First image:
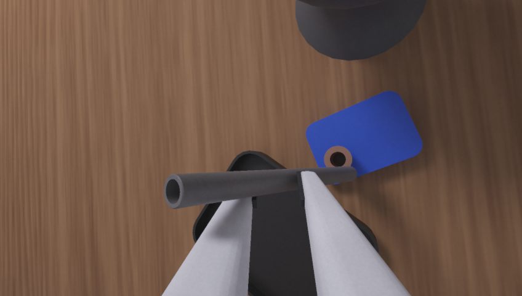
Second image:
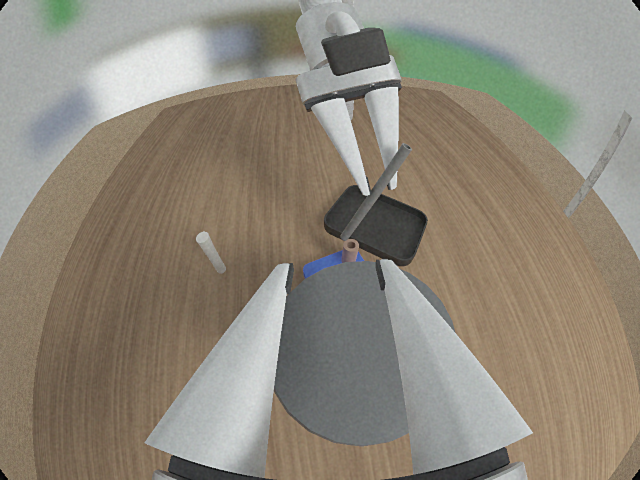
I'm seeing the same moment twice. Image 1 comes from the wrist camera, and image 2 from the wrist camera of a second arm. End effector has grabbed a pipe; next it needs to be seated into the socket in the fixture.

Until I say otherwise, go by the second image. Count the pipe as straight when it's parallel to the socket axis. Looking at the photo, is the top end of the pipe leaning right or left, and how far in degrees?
Right, 20°
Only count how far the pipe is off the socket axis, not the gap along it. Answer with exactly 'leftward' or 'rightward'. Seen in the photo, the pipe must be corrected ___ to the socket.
rightward
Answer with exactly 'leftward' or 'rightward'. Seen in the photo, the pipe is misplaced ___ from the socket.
leftward
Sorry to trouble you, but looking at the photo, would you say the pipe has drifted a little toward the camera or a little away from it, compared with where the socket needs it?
away
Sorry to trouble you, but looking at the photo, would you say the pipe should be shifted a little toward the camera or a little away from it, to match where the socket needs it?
toward
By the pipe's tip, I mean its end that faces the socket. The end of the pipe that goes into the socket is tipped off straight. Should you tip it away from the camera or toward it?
away
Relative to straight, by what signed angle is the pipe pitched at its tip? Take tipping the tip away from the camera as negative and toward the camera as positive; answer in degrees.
+5°
